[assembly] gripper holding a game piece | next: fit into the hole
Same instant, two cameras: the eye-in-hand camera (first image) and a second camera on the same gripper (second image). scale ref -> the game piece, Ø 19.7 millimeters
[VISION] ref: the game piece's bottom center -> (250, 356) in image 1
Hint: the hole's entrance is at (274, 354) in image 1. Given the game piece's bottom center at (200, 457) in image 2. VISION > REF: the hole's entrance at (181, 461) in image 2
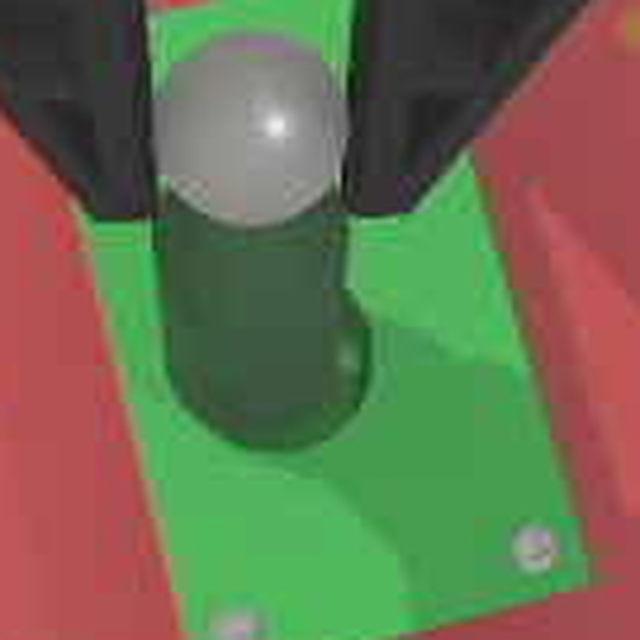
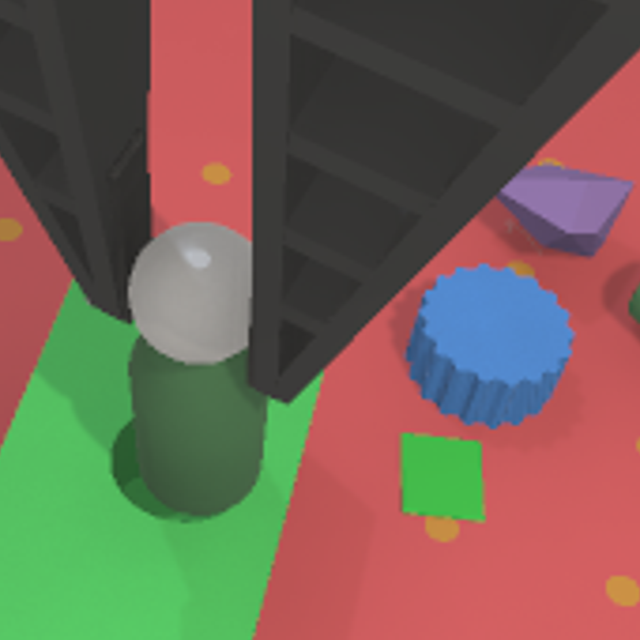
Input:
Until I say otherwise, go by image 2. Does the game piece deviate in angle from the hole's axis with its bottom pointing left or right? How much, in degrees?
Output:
4° right
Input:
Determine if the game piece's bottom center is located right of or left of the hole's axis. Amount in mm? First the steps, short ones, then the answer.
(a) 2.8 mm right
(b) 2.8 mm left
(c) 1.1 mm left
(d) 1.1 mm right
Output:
Bottom at (200, 457), hole at (181, 461)
Gap along the axis ≈ 2.7 mm
Pushed straight in, it lands at (198, 467)
Its miss has a component of 17.7 px right
Scale that way ≈ 6.26 px/mm
Offset = 17.7 / 6.26 = 2.8 mm
=> a
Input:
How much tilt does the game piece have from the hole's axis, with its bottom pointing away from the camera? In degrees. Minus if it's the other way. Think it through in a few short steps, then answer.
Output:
Bottom at (200, 457)
50 mm back along its center line: (199, 316)
If it were straight, that would be at (236, 243)
The difference has a component of 69.8 px closer to the camera
At about 5.75 px/mm, that's 69.8 / 5.75 = 12.1 mm
Its top leans asin(12.1 / 50) = 14° that way, so its bottom points farther from the camera
=> +14
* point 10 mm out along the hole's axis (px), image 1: (278, 343)
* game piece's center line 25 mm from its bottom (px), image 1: (250, 268)
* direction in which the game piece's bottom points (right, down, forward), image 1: [0.00, 0.42, 0.91]
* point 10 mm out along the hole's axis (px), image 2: (187, 425)
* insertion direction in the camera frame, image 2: [-0.09, 0.61, 0.78]
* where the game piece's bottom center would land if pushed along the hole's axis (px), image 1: (250, 359)
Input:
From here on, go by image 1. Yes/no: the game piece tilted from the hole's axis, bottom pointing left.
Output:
no
